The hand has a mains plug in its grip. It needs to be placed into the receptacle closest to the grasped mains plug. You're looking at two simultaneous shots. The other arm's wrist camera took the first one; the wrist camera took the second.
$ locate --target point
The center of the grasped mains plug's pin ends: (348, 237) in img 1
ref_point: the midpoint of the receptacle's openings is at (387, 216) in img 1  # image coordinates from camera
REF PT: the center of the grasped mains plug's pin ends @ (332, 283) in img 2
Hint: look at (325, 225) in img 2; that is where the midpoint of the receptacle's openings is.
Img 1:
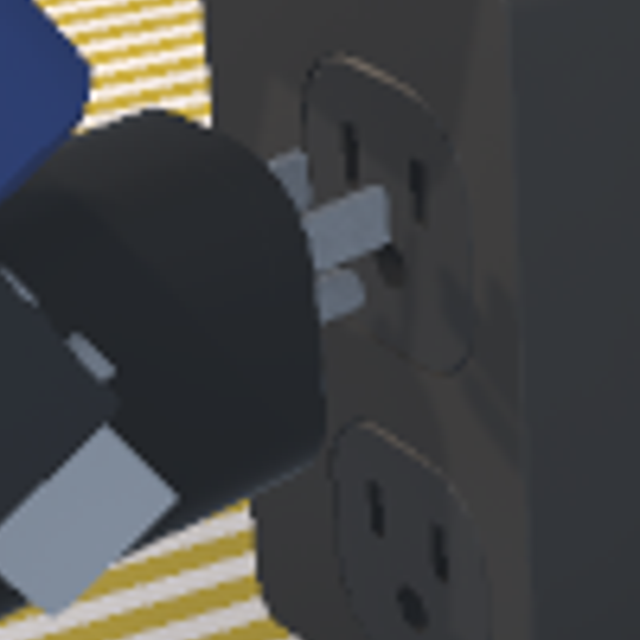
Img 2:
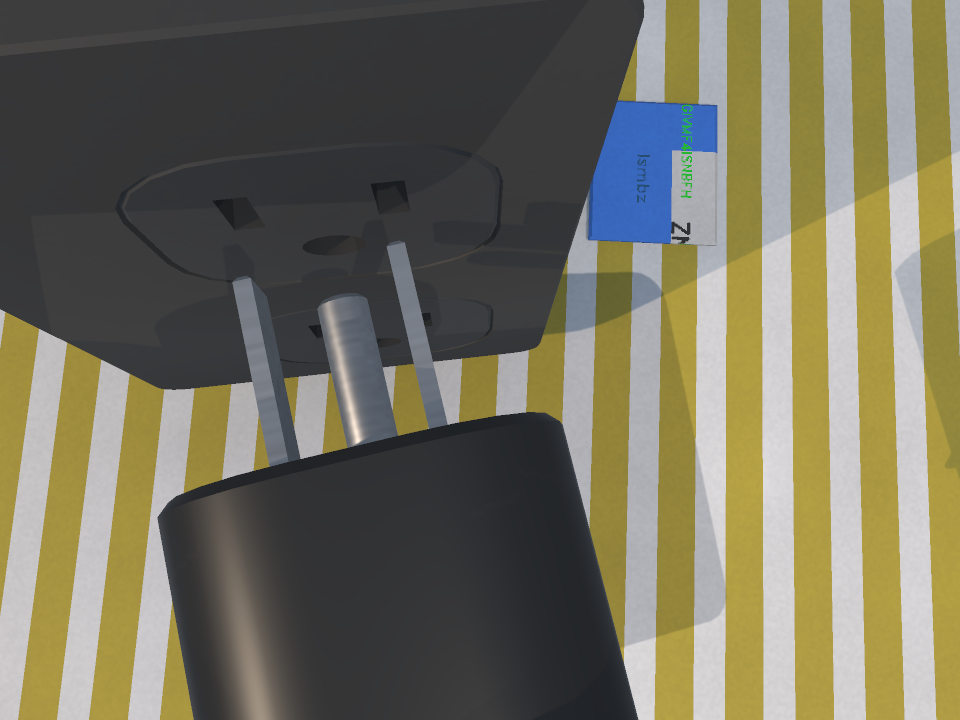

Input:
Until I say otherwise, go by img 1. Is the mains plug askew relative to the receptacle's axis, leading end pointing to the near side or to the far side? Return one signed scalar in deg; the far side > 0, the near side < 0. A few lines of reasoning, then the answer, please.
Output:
If it were straight, the mains plug would be seen about 61° from end-on
It's seen about 56° from end-on
Its rear end leans 61 - 56 = 5° to the near side, so its leading end points to the far side
Final answer: 5
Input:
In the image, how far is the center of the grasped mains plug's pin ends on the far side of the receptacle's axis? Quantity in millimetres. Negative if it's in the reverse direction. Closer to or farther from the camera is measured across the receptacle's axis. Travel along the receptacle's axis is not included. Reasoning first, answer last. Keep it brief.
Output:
Img 1: leading end at (348, 237), receptacle at (387, 216)
Img 2: leading end at (332, 283), receptacle at (325, 225)
Let g be the gap along the axis, d the offset away from img 1's camera, and s the offset downward in img 1
s ≈ 0.9 mm
In img 1 it looks 4.6 mm out along the axis: 0.87 g + 0.49 d = 4.6
In img 2 it looks 0.2 mm across the axis (right is positive): -0.8 d + 0.6 s = 0.2
Solving: g = 5.0 mm, d = 0.4 mm
Final answer: 0.4
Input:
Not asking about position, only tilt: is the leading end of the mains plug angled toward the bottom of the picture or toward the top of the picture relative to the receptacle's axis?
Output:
Up
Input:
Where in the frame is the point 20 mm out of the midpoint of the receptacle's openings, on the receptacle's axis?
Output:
(228, 269)
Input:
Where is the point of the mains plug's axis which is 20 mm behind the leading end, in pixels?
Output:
(201, 301)
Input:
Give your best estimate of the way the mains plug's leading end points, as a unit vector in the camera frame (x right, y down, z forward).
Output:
[0.65, -0.39, 0.65]
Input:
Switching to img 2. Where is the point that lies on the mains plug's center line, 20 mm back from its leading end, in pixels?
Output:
(381, 504)
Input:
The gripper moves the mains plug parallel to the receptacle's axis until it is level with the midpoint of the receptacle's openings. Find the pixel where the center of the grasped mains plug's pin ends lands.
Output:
(327, 229)
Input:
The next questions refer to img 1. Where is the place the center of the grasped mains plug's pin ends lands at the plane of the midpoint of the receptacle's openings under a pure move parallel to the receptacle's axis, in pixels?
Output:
(387, 224)
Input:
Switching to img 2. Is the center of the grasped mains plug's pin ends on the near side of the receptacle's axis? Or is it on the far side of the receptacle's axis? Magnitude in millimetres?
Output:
0.9 mm to the far side
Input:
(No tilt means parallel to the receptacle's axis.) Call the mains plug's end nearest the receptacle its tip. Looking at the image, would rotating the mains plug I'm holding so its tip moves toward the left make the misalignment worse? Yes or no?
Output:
Yes
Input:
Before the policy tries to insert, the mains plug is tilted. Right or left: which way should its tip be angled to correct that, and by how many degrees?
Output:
Right, 7 degrees
